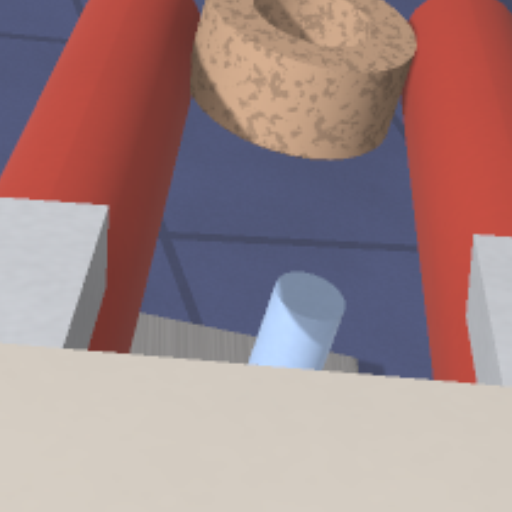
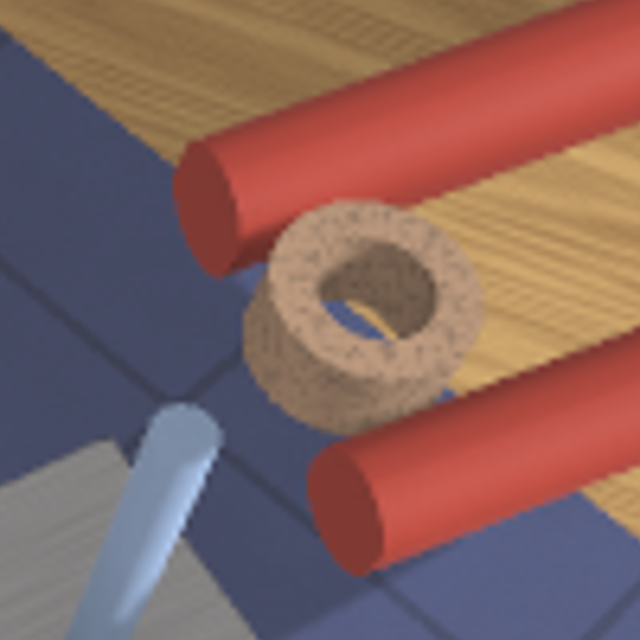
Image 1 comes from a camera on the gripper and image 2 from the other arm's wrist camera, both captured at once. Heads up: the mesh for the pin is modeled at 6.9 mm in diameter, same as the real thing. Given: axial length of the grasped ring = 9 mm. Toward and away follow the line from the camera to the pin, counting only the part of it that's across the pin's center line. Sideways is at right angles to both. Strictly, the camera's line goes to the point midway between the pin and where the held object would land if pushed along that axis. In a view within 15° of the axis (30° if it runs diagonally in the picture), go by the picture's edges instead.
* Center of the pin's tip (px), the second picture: x=185, y=434
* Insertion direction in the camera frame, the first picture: [-0.26, 0.89, 0.37]
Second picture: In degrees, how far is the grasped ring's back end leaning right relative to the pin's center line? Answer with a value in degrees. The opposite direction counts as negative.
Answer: 0.8
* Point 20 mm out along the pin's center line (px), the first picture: x=374, y=118
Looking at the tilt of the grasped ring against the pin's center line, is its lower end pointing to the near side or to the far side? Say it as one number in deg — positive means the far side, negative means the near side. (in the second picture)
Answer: 0.8
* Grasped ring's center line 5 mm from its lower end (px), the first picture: x=301, y=50
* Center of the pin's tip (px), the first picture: x=310, y=295
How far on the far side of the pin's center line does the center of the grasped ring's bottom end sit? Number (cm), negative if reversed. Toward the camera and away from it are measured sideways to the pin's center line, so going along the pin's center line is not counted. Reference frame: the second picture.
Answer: -0.2
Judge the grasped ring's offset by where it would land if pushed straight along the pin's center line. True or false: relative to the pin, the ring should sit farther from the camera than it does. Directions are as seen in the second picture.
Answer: True
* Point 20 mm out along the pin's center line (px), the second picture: x=241, y=304
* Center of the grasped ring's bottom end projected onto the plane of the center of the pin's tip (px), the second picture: x=272, y=489
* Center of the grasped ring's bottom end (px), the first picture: x=286, y=100
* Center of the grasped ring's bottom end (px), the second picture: x=343, y=350
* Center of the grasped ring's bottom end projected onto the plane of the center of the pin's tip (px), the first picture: x=219, y=303
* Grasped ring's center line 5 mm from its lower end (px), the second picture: x=362, y=314
